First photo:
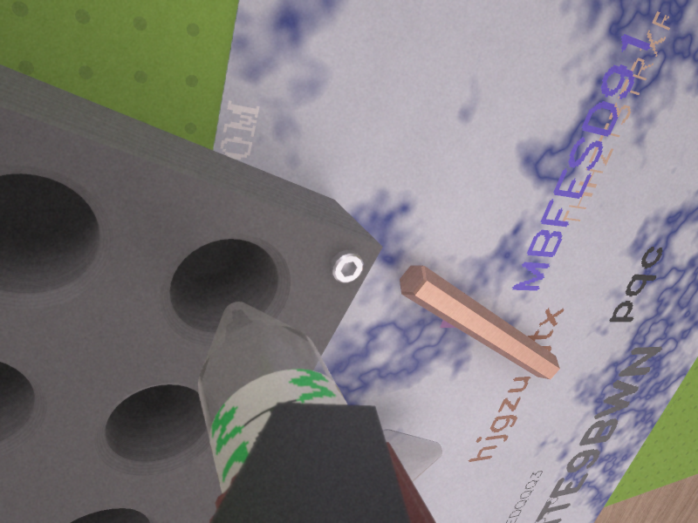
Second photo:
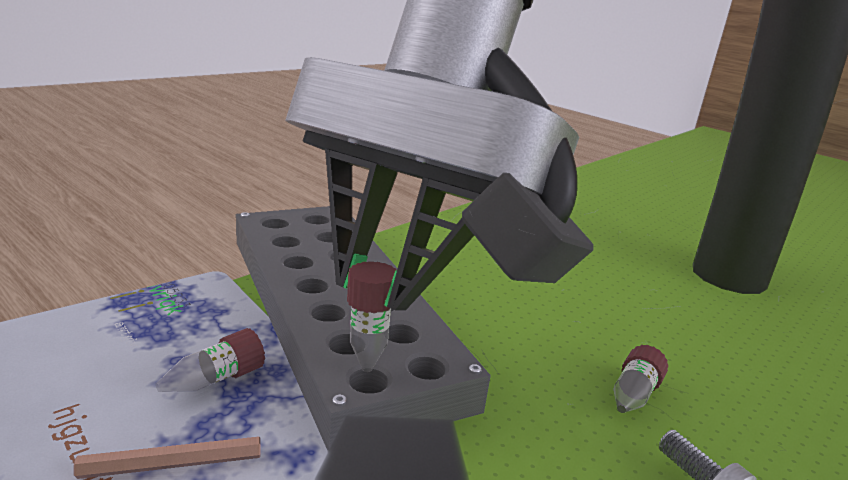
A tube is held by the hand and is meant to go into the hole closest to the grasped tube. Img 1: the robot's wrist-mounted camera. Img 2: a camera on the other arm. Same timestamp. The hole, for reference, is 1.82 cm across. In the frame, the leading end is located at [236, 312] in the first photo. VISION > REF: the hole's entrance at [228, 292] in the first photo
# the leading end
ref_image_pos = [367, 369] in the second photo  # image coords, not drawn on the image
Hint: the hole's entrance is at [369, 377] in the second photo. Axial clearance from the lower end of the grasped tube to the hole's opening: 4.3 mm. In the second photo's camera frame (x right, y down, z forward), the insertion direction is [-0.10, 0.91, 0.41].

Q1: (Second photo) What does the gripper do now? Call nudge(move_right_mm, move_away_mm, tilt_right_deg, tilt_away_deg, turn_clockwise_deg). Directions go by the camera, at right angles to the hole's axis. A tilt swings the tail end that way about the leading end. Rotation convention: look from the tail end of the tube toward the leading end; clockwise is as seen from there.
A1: nudge(1.2, -0.6, 1, -2, 0)
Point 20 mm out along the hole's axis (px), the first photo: [261, 367]
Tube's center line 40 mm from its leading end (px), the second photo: [372, 291]
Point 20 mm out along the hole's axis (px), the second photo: [371, 341]
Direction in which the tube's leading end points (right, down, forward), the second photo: [-0.09, 0.92, 0.38]
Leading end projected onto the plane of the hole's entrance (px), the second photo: [366, 377]
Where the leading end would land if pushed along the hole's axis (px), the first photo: [230, 299]
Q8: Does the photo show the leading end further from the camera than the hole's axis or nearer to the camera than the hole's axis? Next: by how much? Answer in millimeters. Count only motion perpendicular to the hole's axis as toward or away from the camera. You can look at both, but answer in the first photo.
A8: Further, 1 mm
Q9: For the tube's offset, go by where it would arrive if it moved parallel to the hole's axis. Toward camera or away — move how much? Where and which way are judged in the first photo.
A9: 1 mm toward the camera.
